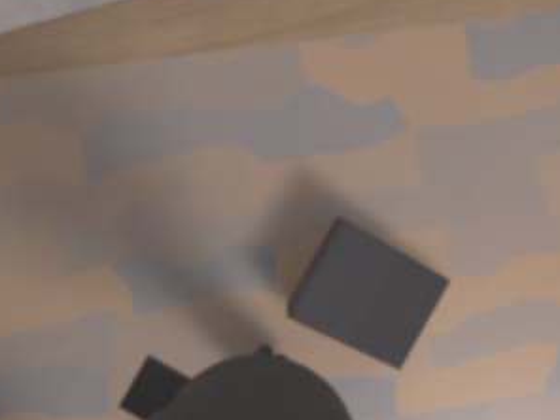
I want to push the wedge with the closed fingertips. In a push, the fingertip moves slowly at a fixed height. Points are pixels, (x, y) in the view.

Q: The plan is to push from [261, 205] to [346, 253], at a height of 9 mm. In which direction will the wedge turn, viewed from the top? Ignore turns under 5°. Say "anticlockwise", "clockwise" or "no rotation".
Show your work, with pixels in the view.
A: In the view, it goes mostly right.
The center of mass is at [354, 286].
The push's line passes above the center of mass.
Pushing right, above the center of mass, turns it clockwise.
Answer: clockwise
